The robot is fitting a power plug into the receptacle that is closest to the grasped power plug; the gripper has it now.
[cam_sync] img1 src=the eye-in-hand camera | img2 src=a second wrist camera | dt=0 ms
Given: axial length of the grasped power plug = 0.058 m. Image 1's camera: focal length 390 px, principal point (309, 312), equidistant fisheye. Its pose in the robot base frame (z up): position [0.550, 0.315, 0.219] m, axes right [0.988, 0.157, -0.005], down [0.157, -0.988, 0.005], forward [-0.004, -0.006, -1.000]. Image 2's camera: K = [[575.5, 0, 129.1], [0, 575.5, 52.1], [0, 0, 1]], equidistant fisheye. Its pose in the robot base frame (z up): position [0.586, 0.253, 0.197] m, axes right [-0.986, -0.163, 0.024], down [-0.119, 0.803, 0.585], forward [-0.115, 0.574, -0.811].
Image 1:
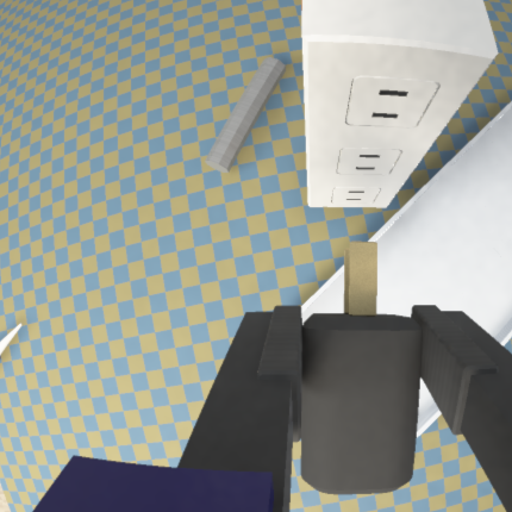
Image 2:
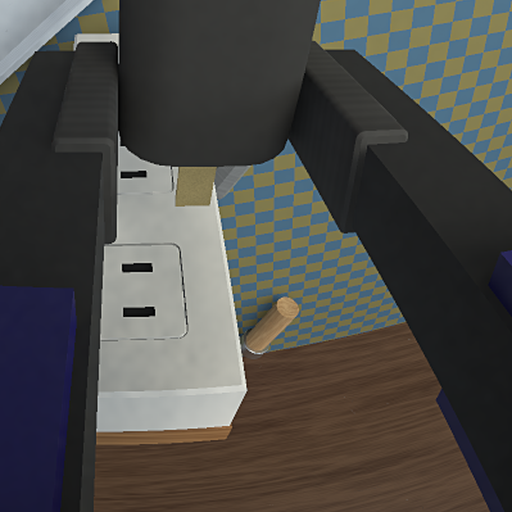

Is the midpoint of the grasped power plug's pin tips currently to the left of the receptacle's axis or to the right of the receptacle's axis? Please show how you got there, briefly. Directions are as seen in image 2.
Leading end at (189, 179), receptacle at (138, 289)
Gap along the axis ≈ 39.5 mm
Pushed straight in, it lands at (176, 285)
Its miss has a component of 38.2 px right
Scale that way ≈ 4.16 px/mm
Offset = 38.2 / 4.16 = 9.2 mm
So: right

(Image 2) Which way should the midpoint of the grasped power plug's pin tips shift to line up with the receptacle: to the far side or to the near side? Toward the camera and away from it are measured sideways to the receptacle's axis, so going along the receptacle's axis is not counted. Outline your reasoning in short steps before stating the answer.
Image 2: leading end at (189, 179), receptacle at (138, 289)
Image 1: leading end at (359, 245), receptacle at (389, 104)
Let g be the gap along the axis, d the offset away from image 2's camera, and s the offset to the right in image 2
s ≈ 9.2 mm
In image 2 it looks 21.1 mm out along the axis: 0.51 g + 0.86 d - 0.05 s = 21.1
In image 1 it looks 33.5 mm out along the axis: 0.87 g + 0.47 d - 0.17 s = 33.5
Solving: g = 39.4 mm, d = 1.7 mm
So: near side

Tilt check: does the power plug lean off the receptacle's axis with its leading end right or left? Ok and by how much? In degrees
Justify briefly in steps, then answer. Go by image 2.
Leading end at (189, 179)
30 mm back along its center line: (205, 48)
If it were straight, that would be at (201, 51)
The difference has a component of 3.4 px right
At about 6.3 px/mm, that's 3.4 / 6.3 = 0.5 mm
Its tail end leans asin(0.5 / 30) = 1° that way, so its leading end points left
So: 1° left

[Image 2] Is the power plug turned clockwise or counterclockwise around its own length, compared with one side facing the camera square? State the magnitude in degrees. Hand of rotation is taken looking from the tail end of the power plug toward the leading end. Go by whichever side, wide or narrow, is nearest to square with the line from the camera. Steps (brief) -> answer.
Across its leading end, its midline runs from (172, 179) to (205, 179)
Square to the camera, that would run from (172, 177) to (205, 181)
So it's rolled about 10° counterclockwise
So: 10° counterclockwise

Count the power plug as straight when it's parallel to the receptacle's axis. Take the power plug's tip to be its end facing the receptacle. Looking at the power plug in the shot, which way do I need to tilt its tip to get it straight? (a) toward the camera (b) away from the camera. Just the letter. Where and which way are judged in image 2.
b

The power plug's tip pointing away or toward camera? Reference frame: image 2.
toward

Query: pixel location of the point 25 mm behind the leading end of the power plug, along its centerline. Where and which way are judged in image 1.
(358, 347)

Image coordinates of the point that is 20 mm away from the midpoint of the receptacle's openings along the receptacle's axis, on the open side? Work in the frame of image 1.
(393, 171)

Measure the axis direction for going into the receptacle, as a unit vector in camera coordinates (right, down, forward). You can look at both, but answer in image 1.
[-0.01, -1.00, -0.01]

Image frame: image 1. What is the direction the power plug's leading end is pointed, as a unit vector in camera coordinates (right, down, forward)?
[0.02, -1.00, -0.03]

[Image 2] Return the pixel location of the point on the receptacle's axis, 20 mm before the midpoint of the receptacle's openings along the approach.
(139, 242)

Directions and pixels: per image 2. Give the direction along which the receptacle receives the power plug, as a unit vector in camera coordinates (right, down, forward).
[0.00, 0.81, 0.58]

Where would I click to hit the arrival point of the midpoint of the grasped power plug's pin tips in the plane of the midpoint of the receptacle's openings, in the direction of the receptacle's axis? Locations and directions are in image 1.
(354, 104)

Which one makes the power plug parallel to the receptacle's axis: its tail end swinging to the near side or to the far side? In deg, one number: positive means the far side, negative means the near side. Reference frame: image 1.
-1

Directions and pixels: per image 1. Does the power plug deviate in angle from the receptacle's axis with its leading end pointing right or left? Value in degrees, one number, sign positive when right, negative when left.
1

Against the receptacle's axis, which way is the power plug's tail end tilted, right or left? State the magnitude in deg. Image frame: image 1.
1° left
